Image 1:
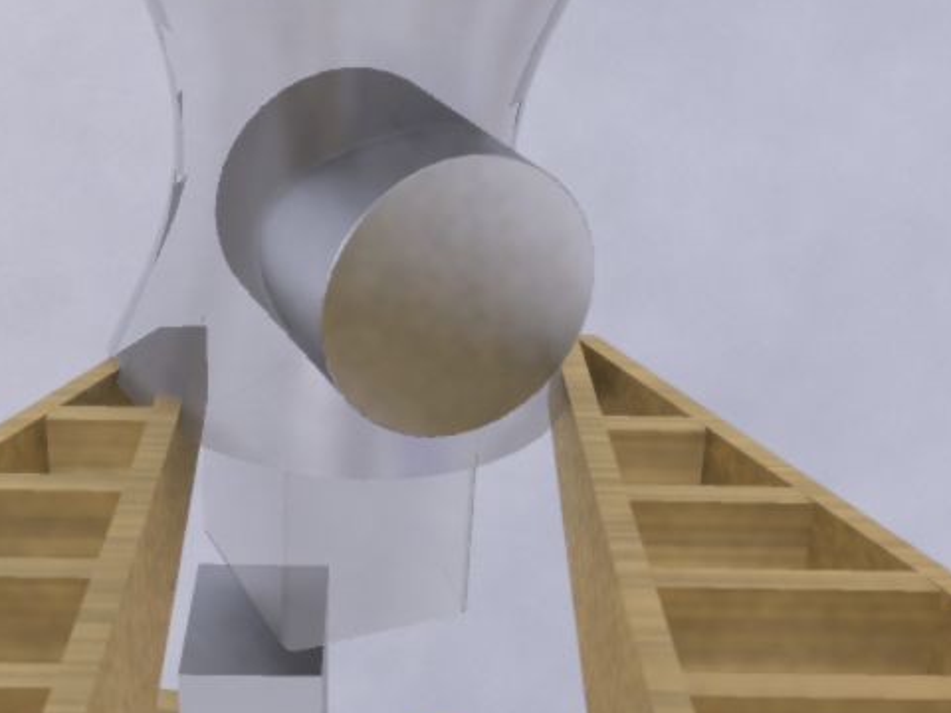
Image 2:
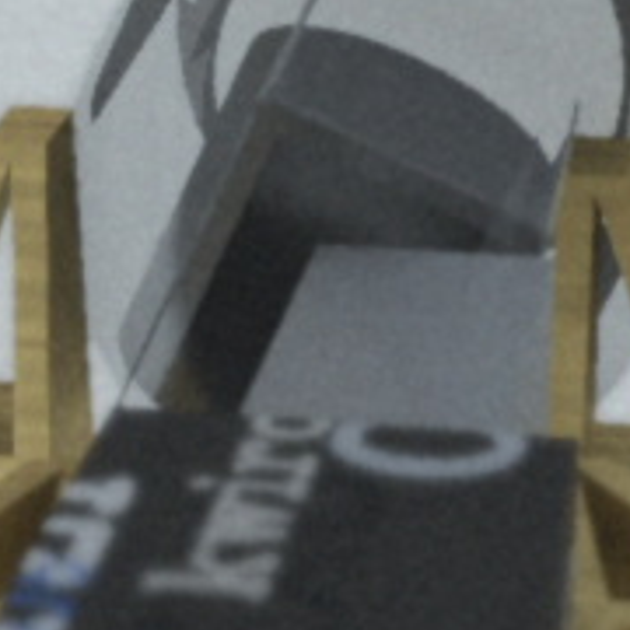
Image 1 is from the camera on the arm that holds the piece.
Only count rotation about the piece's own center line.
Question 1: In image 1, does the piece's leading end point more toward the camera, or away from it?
Away
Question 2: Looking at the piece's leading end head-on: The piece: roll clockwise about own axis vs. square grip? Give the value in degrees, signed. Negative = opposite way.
+24
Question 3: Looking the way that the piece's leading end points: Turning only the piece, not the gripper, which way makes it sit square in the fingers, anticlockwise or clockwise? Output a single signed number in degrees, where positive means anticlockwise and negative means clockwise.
-24
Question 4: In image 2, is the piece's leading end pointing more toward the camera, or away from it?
Toward
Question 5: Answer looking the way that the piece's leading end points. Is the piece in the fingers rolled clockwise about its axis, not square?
No
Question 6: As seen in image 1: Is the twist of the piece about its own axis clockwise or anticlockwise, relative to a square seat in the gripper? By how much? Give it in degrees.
Anticlockwise, 24°
